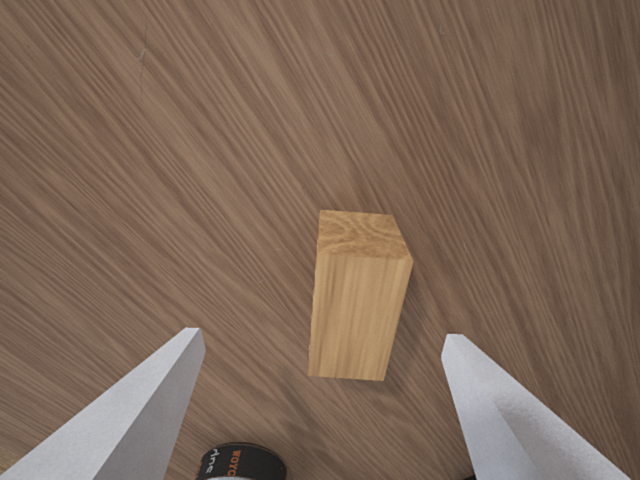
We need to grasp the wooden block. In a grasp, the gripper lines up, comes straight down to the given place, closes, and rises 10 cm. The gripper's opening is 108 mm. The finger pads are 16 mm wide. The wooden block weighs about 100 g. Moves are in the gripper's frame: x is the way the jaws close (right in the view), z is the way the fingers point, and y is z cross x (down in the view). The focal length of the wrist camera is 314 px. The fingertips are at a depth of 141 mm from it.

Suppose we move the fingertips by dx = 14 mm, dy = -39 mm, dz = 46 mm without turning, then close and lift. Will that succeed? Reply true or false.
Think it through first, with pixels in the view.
Open fingertips: [248, 219] and [457, 223]
Their height above the table: 21 mm
Way in: clear.
The fingers overlap it by 30 mm from their tips.
Width at the pads: 42 mm
Once gripped, the pads press on it head-on.
Weight: about 100 g
Center of mass: [351, 293], 39 mm horizontally from the middle of where it's gripped
The pads can hold that.
Answer: true

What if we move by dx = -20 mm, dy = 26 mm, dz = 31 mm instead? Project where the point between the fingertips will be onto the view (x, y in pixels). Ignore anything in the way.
[288, 334]

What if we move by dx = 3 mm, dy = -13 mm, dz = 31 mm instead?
[330, 278]

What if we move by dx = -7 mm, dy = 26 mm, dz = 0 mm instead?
[308, 381]

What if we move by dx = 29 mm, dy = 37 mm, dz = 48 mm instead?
[368, 329]

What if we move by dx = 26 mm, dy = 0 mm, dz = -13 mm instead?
[385, 368]

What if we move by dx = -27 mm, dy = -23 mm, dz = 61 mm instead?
[279, 234]

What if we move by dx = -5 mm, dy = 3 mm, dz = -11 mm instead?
[311, 367]
